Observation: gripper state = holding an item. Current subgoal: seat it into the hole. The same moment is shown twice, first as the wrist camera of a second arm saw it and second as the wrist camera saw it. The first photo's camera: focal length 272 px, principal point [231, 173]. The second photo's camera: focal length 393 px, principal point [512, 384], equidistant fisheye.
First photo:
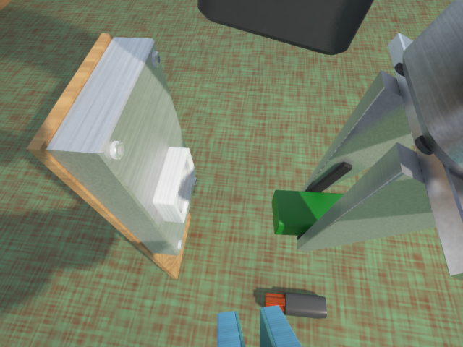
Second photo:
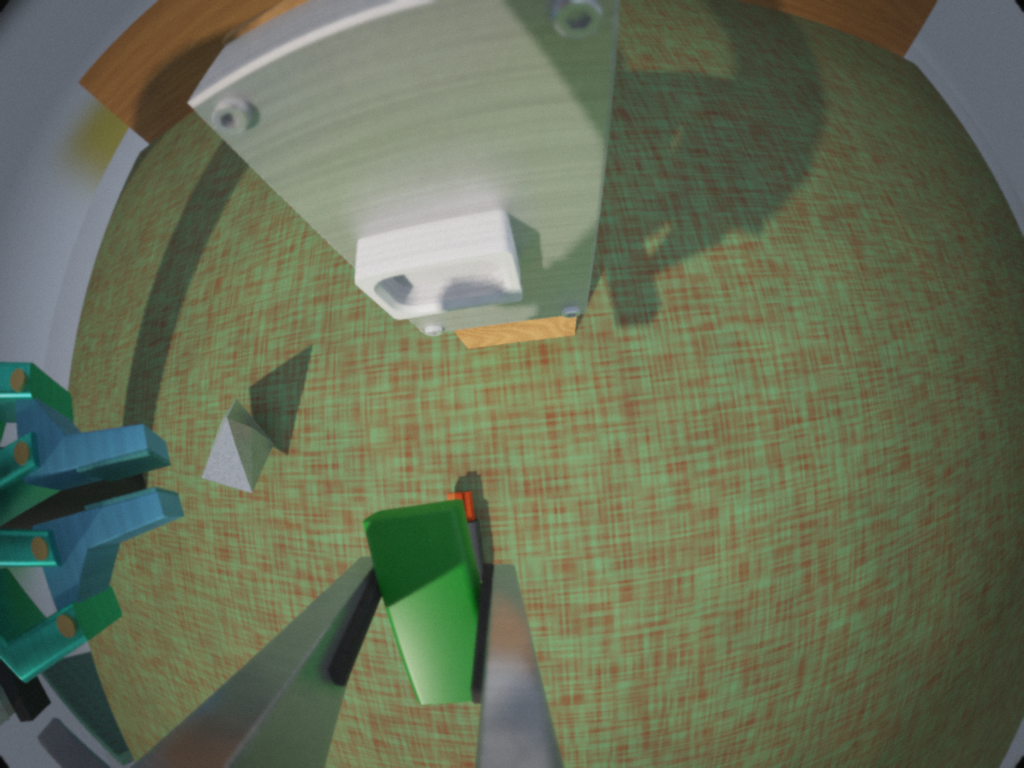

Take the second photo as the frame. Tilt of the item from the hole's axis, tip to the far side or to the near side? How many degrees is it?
4° to the near side
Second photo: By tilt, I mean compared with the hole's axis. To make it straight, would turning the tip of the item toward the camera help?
No
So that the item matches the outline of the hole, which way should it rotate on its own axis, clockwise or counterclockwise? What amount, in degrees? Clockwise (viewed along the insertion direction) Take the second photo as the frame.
7° counterclockwise
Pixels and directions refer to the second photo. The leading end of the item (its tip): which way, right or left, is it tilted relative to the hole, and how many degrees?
Left, 7°
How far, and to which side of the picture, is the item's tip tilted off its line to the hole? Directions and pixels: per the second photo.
7° to the left
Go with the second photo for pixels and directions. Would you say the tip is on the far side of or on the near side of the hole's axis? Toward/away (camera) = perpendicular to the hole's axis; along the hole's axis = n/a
far side
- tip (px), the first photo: [274, 211]
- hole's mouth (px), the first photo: [186, 185]
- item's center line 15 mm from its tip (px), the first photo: [306, 213]
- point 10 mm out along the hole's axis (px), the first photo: [205, 187]
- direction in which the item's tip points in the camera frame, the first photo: [-1.00, -0.06, -0.03]
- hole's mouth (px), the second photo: [443, 290]
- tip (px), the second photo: [413, 509]
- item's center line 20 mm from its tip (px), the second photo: [435, 600]
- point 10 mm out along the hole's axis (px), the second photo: [445, 334]
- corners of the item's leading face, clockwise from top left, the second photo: [362, 520], [378, 510], [461, 498], [455, 507]
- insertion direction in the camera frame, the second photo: [-0.09, -0.97, 0.20]
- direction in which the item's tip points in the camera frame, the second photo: [-0.19, -0.97, 0.11]
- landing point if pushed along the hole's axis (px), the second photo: [403, 297]
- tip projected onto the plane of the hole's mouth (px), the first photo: [182, 202]
